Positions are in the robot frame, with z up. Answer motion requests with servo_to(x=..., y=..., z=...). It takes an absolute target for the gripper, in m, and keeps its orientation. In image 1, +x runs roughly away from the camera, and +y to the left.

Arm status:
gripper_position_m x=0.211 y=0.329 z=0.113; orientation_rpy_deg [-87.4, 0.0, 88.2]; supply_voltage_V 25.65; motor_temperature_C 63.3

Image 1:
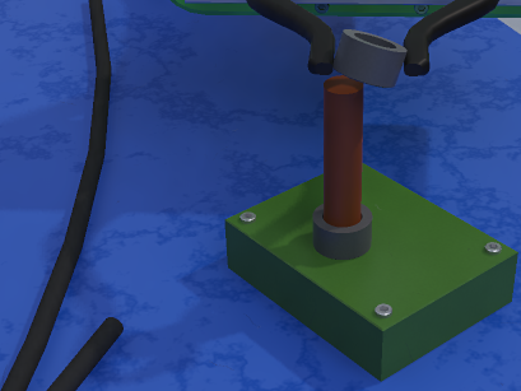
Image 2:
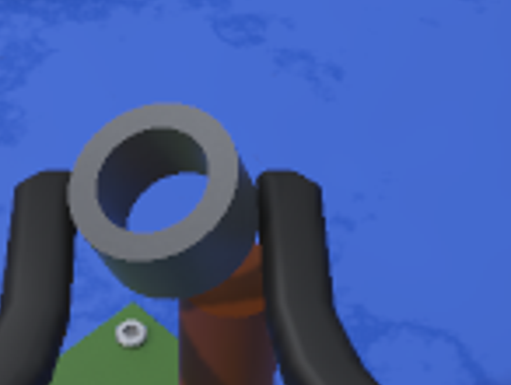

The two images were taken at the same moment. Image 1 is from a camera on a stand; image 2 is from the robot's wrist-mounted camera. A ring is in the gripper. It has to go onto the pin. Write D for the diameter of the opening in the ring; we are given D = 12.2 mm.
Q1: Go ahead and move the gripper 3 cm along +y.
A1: servo_to(x=0.211, y=0.359, z=0.113)
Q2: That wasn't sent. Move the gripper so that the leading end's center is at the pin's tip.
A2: servo_to(x=0.215, y=0.335, z=0.108)
